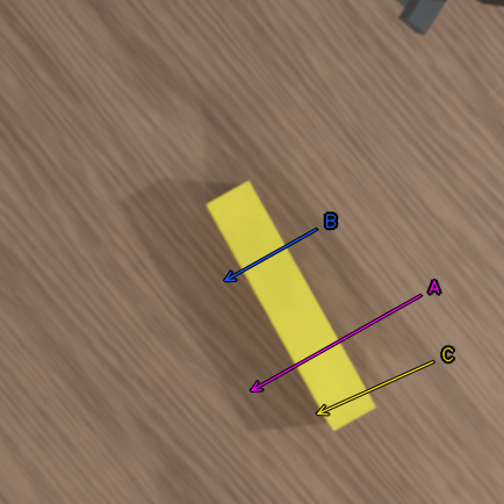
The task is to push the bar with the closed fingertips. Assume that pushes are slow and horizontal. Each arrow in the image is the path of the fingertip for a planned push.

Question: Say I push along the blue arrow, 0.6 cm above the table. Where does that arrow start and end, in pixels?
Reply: From (316, 229) to (225, 280)

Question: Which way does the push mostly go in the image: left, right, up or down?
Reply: left

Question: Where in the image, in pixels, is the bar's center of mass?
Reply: (289, 304)

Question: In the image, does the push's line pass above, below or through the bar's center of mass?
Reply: Above it

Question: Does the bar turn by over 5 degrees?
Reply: Yes.
